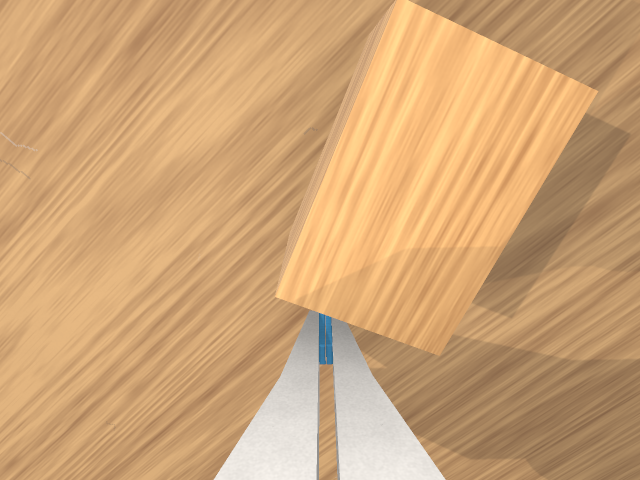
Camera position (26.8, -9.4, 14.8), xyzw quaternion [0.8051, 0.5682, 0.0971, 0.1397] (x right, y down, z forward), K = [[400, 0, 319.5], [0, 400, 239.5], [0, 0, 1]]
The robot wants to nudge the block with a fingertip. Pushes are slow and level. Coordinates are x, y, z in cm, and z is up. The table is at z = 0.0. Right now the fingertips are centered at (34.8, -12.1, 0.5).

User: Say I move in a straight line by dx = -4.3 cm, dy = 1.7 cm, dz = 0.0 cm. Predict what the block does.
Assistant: It slides, and turns clockwise by about 10° (seen from above).

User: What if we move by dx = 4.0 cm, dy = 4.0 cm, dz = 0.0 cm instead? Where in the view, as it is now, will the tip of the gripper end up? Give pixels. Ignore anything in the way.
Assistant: (444, 368)

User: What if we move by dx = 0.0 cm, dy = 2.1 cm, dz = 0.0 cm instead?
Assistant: (374, 302)

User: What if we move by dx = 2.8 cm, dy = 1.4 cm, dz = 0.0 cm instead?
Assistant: (378, 362)

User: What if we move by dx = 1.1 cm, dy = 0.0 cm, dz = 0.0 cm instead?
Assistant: (334, 339)
